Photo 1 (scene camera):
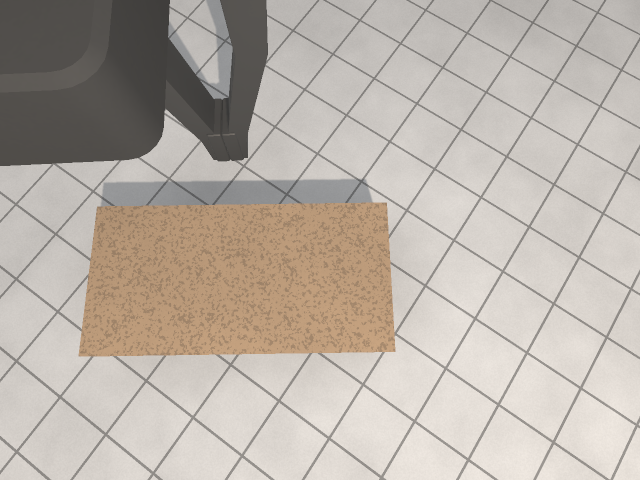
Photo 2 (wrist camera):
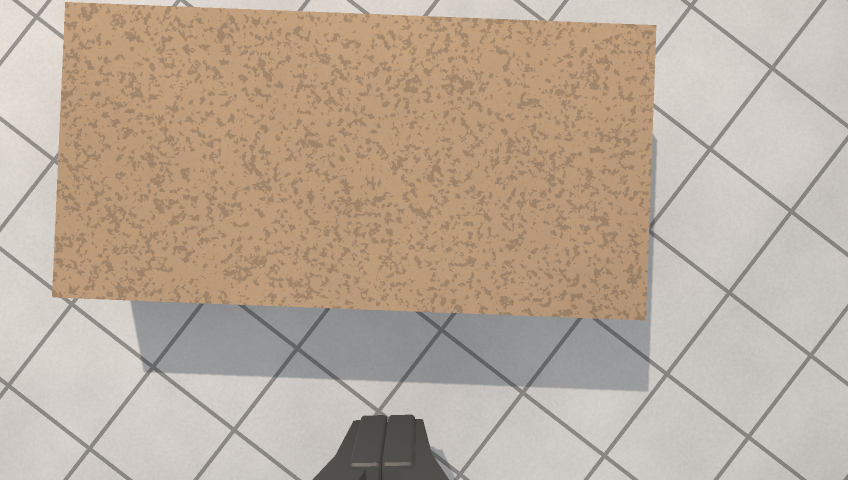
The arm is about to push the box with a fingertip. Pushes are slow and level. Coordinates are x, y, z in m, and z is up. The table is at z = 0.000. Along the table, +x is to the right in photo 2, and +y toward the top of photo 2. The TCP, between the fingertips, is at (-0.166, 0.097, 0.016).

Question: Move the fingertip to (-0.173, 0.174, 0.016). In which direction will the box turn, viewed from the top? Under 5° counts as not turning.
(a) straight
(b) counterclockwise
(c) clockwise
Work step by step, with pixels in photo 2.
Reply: The push goes from (389, 454) to (361, 163).
In photo 2, it goes mostly up.
The center of mass is at (362, 170).
The push's line passes through the center of mass.
Pushing up, through the center of mass, slides it with almost no turn.
Answer: a

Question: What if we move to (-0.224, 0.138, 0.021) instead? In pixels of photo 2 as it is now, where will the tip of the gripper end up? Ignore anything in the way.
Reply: (159, 298)

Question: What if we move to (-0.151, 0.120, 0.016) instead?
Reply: (445, 368)

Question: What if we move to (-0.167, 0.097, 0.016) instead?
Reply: (384, 454)
